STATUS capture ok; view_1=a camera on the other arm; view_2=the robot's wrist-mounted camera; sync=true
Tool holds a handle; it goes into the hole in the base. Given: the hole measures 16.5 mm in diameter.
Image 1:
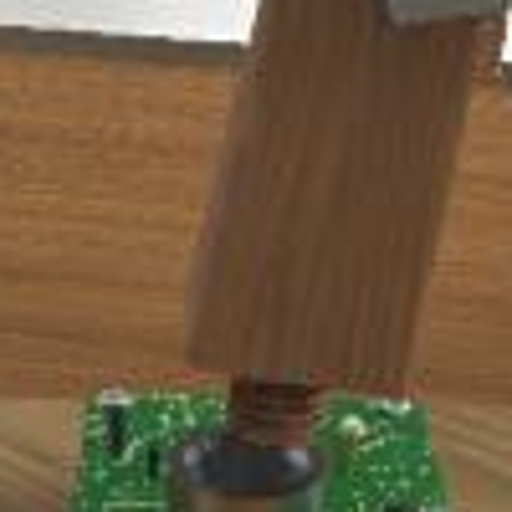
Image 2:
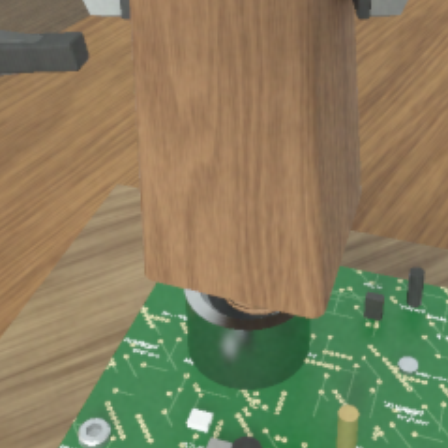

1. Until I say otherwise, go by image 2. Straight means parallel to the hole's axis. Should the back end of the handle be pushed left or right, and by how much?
Right, 1.8°

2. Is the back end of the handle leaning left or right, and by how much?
Left, 1.8°

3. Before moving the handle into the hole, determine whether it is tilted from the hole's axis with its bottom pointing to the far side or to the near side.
Far side

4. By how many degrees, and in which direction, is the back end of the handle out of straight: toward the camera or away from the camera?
8.0°, toward the camera

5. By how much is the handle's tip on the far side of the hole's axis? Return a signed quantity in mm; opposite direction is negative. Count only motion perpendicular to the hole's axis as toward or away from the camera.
-5
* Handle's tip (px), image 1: [270, 425]
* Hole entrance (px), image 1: [246, 459]
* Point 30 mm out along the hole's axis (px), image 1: [258, 278]
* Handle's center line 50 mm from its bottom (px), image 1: [346, 104]
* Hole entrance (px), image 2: [248, 283]
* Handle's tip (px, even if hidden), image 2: [259, 282]
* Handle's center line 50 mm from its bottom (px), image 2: [250, 77]
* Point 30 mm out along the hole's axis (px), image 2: [247, 159]
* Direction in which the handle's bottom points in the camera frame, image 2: [0.04, 0.80, 0.60]
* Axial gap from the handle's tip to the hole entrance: 4 mm
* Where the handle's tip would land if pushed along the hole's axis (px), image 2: [259, 299]
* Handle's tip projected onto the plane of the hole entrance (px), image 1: [268, 449]

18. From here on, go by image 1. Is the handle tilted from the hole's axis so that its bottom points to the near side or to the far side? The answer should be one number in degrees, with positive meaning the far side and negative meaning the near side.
-1.4
